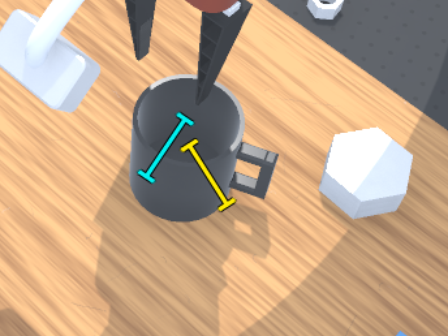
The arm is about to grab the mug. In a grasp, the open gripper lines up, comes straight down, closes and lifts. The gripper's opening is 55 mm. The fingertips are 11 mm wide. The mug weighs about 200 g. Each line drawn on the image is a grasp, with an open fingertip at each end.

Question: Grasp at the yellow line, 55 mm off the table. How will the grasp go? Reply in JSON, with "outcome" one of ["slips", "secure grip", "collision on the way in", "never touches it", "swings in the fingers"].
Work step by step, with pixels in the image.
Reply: Open fingertips: (189, 145) and (226, 204)
Way in: clear.
The fingers overlap it by 24 mm from their tips.
Width at the pads: 4 mm
Once gripped, the pads press on it head-on.
Weight: about 200 g
Center of mass: (191, 156), 34 mm horizontally from the middle of where it's gripped
The pads can hold that.
Answer: {"outcome": "secure grip"}
